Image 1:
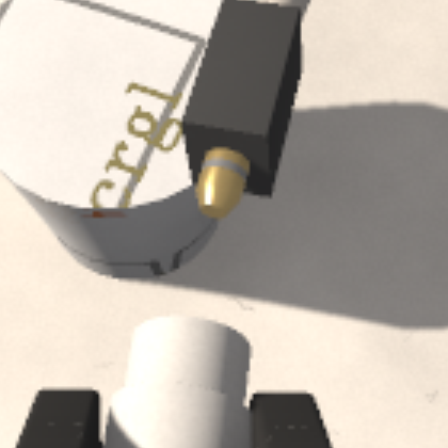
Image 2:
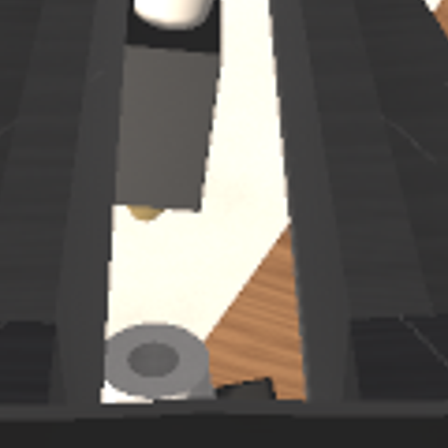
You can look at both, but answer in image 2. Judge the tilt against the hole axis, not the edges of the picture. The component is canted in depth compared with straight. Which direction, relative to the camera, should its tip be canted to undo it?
Toward the camera
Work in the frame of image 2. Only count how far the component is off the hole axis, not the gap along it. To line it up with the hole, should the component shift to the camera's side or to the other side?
the camera's side
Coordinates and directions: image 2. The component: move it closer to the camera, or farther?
Closer
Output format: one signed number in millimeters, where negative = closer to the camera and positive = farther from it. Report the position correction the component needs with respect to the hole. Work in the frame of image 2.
-4.8
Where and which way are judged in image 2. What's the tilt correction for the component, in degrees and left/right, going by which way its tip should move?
7° right
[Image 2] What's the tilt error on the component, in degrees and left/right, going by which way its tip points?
7° left
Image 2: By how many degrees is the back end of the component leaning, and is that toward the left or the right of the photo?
7°, toward the right.
